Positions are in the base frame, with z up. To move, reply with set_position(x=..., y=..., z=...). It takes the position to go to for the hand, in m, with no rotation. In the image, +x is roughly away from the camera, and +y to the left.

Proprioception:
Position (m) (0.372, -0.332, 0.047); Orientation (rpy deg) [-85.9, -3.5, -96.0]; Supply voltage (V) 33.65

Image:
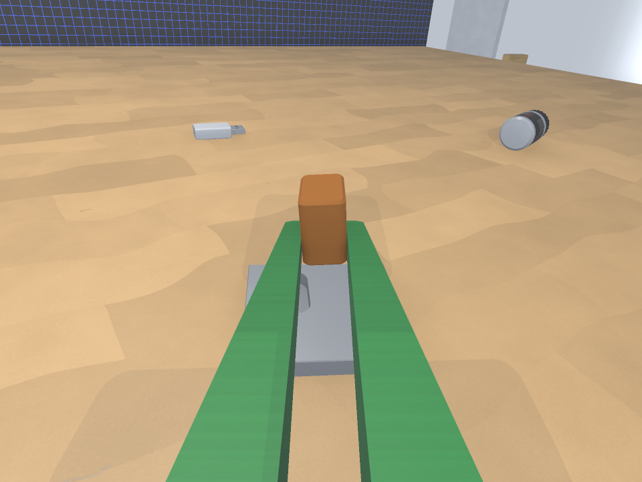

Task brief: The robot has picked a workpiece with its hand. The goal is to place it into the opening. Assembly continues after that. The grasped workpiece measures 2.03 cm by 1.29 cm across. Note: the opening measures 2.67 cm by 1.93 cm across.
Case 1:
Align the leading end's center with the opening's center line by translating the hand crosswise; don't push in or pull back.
set_position(x=0.397, y=-0.321, z=0.047)
